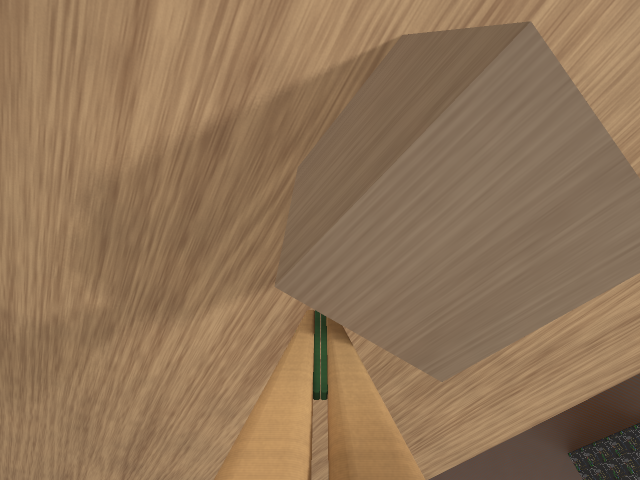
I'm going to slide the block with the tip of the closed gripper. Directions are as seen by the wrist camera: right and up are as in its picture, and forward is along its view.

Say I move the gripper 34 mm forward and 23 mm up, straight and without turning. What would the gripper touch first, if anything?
The block

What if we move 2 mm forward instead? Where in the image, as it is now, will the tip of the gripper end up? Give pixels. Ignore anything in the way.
[320, 312]

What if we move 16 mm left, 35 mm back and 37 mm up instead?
[262, 207]

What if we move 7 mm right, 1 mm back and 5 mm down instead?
[338, 327]

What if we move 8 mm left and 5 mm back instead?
[298, 317]

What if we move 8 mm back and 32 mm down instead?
[320, 406]

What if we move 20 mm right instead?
[371, 313]
